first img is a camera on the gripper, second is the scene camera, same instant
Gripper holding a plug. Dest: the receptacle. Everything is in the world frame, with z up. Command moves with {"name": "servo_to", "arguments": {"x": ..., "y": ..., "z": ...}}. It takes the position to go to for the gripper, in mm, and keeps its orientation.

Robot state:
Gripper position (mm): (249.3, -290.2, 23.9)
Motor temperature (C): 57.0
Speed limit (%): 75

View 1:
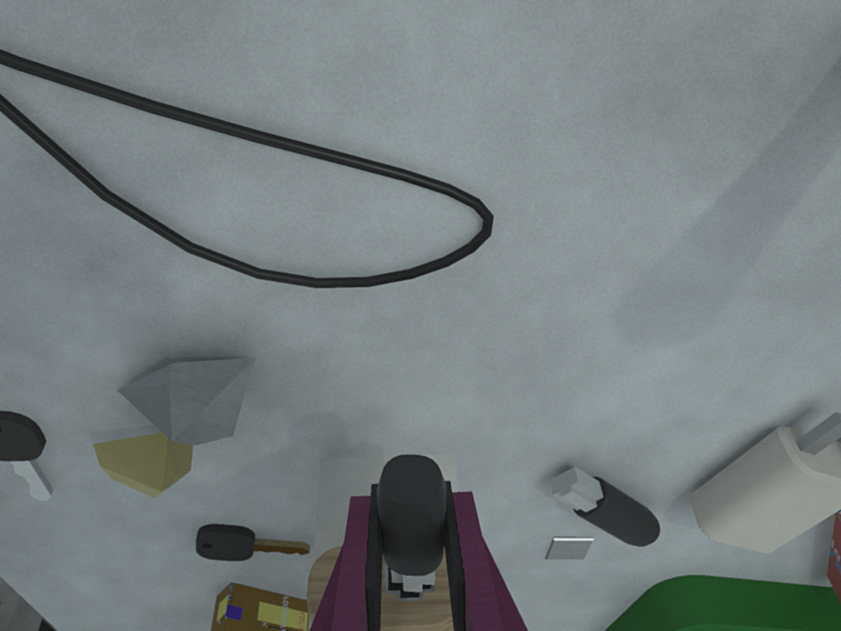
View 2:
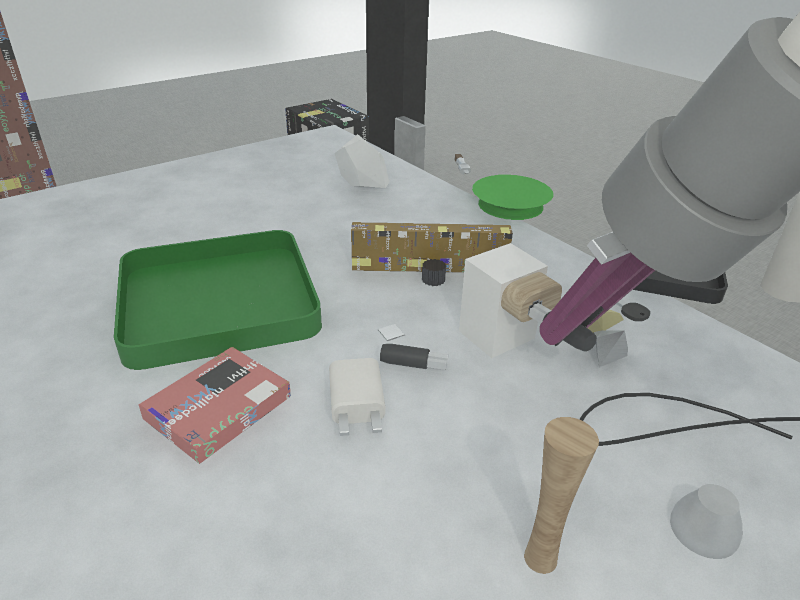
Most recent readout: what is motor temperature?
57.0 C
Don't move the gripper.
{"name": "servo_to", "arguments": {"x": 249.3, "y": -290.2, "z": 23.9}}
